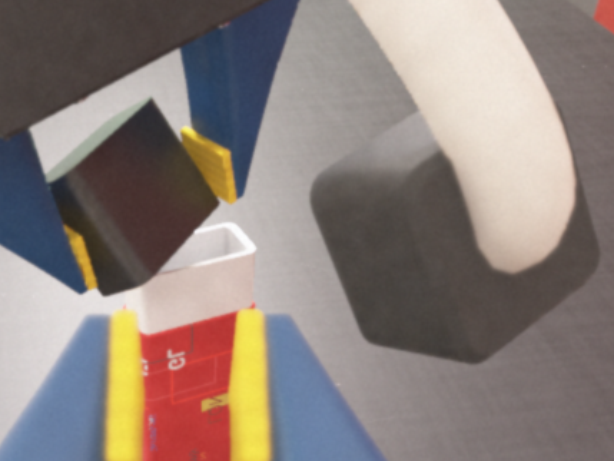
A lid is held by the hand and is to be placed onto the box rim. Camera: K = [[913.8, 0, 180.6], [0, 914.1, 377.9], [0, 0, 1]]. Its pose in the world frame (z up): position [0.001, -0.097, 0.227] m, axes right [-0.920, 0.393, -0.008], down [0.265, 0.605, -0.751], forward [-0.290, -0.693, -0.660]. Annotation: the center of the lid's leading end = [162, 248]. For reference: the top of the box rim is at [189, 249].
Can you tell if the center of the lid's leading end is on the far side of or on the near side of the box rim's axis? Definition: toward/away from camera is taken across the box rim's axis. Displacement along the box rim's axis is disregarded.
Near side
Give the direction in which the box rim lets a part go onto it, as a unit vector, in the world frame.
[0.00, 0.00, -1.00]
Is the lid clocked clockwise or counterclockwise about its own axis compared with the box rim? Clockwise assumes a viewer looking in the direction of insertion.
Counterclockwise
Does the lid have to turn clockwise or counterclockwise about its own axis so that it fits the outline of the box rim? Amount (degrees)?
Clockwise, 32°
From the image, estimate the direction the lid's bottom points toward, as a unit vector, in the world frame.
[-0.41, 0.41, -0.81]
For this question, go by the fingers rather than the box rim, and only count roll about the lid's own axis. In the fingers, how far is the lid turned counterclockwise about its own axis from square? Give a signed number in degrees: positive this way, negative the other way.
19
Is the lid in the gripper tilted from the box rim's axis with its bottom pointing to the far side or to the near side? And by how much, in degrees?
Near side, 15°
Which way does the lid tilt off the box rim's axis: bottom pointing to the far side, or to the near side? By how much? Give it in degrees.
Near side, 15°
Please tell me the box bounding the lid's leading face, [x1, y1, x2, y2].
[96, 198, 226, 300]
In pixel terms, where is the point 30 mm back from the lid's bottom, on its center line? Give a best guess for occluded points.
[92, 147]
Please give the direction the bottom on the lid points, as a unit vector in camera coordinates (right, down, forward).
[0.55, 0.75, 0.37]
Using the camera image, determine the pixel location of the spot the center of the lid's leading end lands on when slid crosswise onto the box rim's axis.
[188, 224]
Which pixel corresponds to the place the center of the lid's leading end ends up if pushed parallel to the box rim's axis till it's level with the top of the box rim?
[163, 274]
